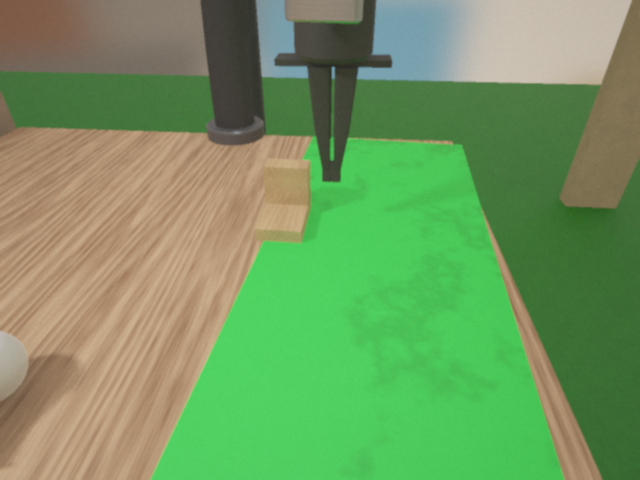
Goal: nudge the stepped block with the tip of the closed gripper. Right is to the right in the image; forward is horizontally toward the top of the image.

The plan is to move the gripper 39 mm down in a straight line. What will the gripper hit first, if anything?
Nothing
